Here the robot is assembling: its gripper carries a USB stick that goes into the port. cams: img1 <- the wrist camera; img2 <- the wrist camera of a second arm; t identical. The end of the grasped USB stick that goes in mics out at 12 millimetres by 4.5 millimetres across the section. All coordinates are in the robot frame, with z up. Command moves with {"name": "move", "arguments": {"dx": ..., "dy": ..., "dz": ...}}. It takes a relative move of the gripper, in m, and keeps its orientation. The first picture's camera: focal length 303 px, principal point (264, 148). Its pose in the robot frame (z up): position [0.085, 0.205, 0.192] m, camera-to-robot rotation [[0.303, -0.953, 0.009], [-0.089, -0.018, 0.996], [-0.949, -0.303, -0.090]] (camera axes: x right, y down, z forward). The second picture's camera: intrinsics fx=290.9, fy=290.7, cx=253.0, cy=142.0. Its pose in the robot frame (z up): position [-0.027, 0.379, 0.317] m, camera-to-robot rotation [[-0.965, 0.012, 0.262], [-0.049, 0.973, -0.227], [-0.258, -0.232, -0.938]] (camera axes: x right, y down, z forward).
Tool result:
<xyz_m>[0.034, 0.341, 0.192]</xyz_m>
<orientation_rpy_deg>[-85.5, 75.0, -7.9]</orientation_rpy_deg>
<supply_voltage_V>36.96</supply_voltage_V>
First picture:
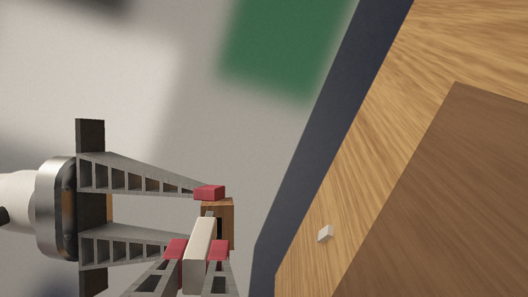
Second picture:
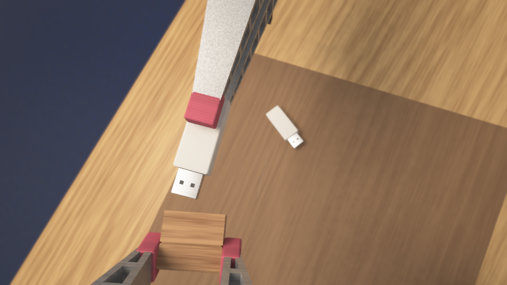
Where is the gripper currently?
[0.034, 0.341, 0.192]
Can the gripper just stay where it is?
{"name": "move", "arguments": {"dx": 0.000, "dy": 0.000, "dz": 0.000}}
